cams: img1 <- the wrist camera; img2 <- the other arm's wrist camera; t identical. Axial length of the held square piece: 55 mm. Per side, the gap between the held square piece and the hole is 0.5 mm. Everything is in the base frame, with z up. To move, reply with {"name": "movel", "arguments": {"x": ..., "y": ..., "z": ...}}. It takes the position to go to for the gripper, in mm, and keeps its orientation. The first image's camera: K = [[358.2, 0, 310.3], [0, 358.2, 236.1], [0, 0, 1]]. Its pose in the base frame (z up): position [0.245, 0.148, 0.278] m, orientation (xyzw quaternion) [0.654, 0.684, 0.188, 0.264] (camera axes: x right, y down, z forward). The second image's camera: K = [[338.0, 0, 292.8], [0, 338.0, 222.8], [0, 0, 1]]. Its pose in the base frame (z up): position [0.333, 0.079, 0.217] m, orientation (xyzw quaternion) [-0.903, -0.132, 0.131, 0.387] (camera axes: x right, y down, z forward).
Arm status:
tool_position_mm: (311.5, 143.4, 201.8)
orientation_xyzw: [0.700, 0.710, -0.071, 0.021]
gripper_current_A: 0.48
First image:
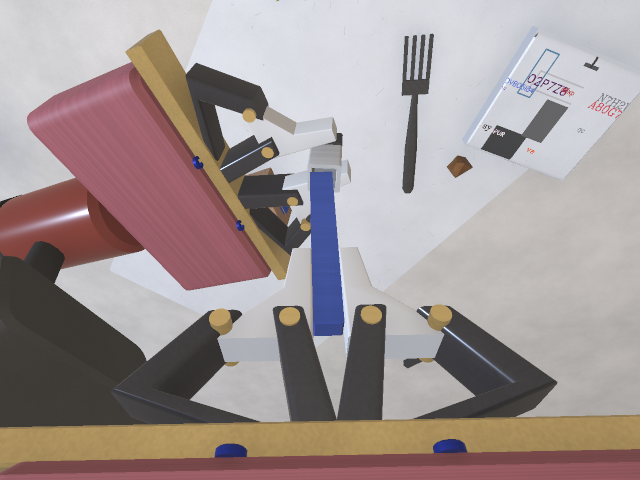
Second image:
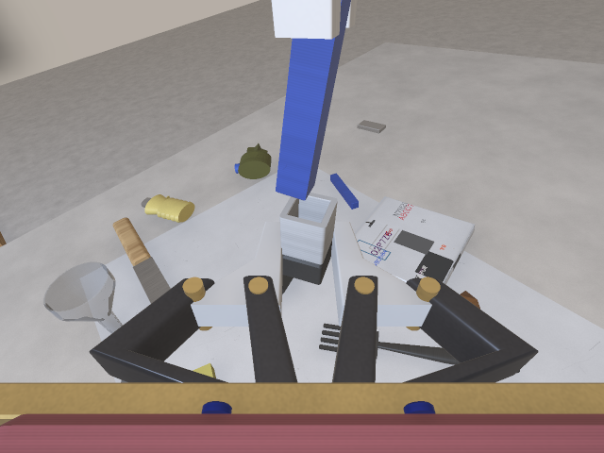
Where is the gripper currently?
(311.5, 143.4, 201.8)
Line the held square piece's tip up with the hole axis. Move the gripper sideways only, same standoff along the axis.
{"name": "movel", "arguments": {"x": 315.0, "y": 144.2, "z": 201.3}}
